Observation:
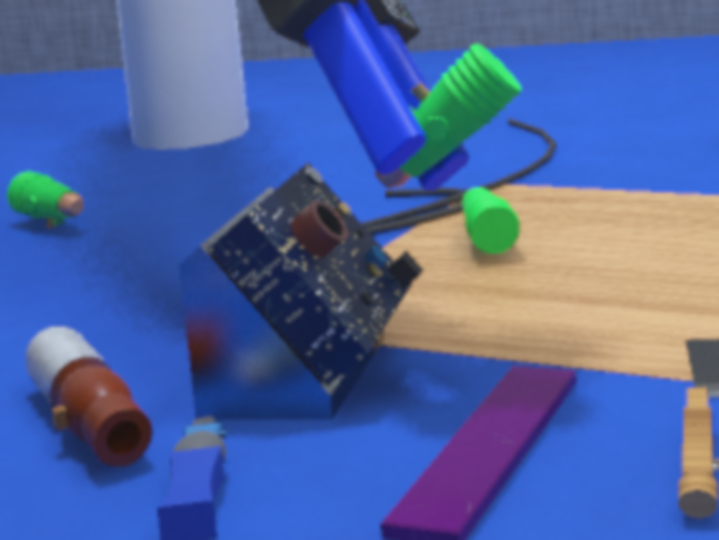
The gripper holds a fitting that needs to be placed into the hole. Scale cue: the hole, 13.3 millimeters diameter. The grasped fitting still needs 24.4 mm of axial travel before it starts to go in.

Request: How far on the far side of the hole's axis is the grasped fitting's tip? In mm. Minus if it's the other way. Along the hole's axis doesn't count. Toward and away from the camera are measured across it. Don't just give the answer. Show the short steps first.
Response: Tip at (382, 180), hole at (329, 219)
Gap along the axis ≈ 24.4 mm
Pushed straight in, it lands at (331, 224)
Its miss has a component of 1.6 px toward the camera
Scale that way ≈ 1.19 px/mm
Offset = 1.6 / 1.19 = 1.3 mm
=> -1.3

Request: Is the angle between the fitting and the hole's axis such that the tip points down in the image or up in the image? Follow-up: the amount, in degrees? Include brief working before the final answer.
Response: Tip at (382, 180)
50 mm back along its center line: (487, 78)
If it were straight, that would be at (490, 87)
The difference has a component of 8.7 px up in the image
At about 3.02 px/mm, that's 8.7 / 3.02 = 2.9 mm
Its back end leans asin(2.9 / 50) = 3° that way, so its tip points down in the image
=> down, 3°

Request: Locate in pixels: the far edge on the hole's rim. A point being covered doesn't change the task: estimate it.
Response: (335, 214)

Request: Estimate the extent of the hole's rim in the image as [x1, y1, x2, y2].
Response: [315, 204, 343, 235]

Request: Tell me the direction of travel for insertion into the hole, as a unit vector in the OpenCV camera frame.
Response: [-0.73, 0.65, 0.23]

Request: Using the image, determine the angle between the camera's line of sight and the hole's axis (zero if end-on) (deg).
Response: 66°

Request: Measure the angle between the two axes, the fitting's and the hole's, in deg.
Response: 7°
